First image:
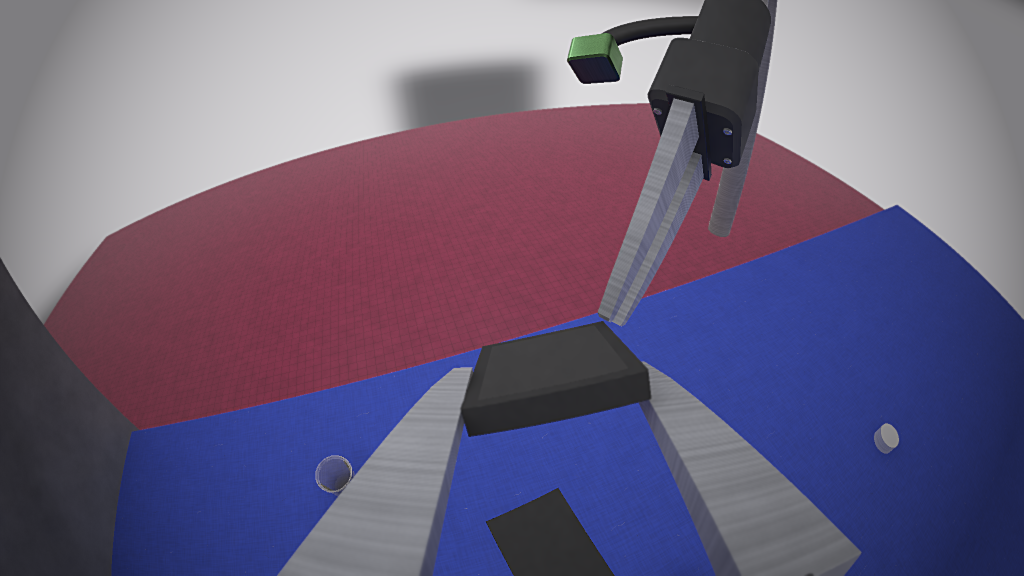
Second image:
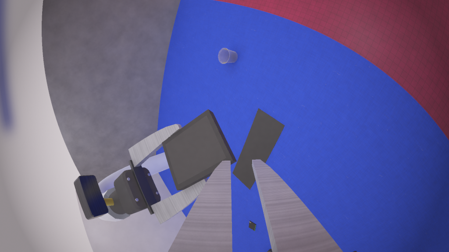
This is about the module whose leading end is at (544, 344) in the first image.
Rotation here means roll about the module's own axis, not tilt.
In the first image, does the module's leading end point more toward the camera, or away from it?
away
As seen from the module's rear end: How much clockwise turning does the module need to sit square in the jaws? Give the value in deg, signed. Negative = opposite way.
11
